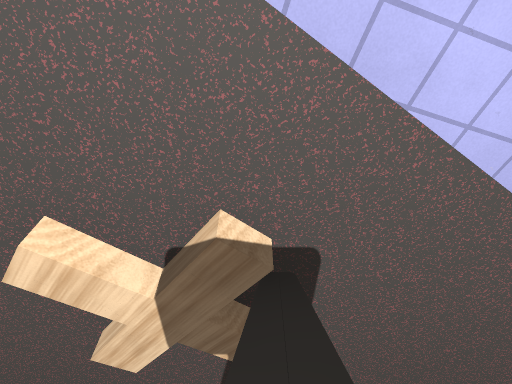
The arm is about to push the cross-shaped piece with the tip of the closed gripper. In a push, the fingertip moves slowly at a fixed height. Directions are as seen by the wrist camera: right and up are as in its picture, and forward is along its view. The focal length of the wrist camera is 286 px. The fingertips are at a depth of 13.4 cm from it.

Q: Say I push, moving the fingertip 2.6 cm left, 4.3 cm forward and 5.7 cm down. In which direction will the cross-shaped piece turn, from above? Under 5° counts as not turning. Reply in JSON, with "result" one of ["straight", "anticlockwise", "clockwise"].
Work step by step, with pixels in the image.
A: The push goes from (278, 275) to (230, 347).
In the image, it goes mostly down.
The center of mass is at (170, 306). Projected to the push's height, it's at (168, 312).
The push's line passes right of the center of mass.
Pushing down, right of the center of mass, turns it clockwise.
Answer: {"result": "clockwise"}

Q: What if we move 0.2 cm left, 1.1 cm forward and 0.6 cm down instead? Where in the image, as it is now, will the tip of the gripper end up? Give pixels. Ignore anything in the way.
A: (271, 280)

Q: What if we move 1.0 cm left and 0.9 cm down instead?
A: (256, 294)

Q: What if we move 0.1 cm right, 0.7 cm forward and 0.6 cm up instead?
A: (278, 259)

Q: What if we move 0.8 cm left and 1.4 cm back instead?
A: (262, 284)
